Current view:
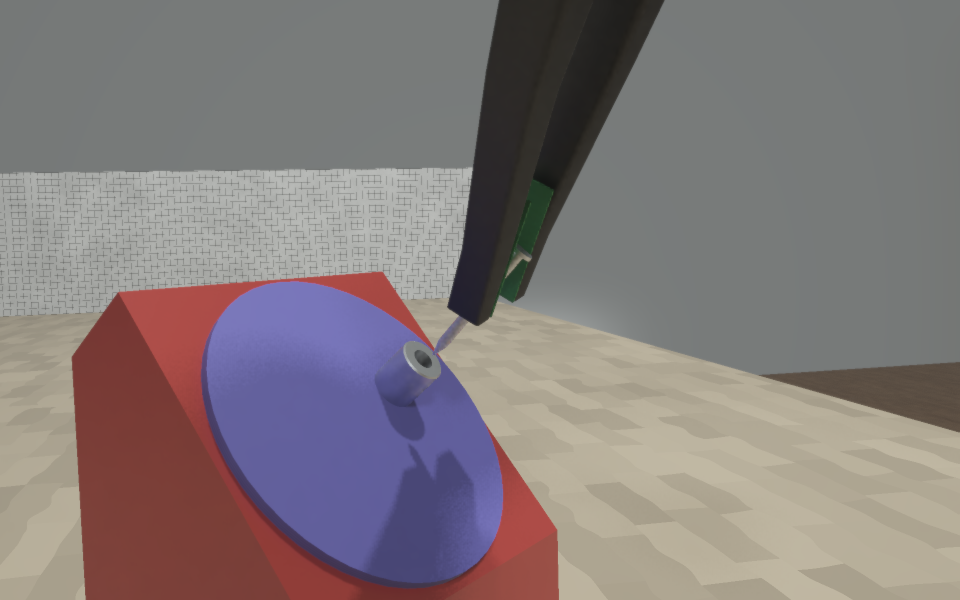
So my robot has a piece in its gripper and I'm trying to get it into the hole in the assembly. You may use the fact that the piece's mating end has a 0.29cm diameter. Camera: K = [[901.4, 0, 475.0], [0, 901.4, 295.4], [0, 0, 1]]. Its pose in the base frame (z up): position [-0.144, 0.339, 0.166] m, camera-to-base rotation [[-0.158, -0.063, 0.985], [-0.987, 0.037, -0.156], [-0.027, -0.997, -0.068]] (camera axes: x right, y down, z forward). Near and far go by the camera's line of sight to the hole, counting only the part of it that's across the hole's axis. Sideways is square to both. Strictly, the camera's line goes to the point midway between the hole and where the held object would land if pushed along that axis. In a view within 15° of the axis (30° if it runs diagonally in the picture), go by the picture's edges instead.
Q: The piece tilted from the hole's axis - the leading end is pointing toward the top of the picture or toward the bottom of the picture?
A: Down
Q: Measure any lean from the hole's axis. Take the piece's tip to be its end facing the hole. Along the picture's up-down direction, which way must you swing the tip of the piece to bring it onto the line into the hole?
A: Upward
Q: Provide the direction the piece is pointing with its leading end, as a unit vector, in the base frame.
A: [0.31, 0.60, -0.74]
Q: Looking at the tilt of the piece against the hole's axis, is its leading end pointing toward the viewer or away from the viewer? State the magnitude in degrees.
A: Toward, 12°
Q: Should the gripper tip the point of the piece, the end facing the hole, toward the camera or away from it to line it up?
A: Away from it
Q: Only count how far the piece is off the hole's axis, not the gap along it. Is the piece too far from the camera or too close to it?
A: Too close to the camera, by 3.4 mm.
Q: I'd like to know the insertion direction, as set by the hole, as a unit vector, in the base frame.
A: [0.52, 0.57, -0.63]
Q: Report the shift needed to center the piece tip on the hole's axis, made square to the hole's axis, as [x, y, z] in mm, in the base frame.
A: [3.0, -1.0, 1.6]
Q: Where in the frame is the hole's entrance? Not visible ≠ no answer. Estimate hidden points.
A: (423, 358)
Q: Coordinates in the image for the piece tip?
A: (432, 355)
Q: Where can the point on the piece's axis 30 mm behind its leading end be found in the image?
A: (507, 267)
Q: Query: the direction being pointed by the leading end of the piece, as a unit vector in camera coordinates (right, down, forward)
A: [-0.62, 0.74, 0.26]
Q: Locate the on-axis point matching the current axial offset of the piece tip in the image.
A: (435, 347)
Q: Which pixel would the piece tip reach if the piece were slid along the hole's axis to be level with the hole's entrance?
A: (420, 366)
